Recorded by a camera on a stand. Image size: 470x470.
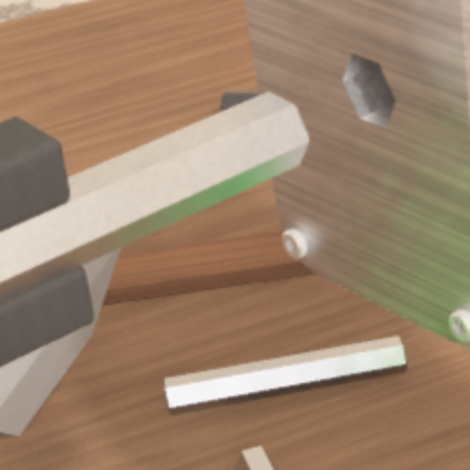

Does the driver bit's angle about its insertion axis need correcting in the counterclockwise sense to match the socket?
Yes.

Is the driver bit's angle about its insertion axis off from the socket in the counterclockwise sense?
No.
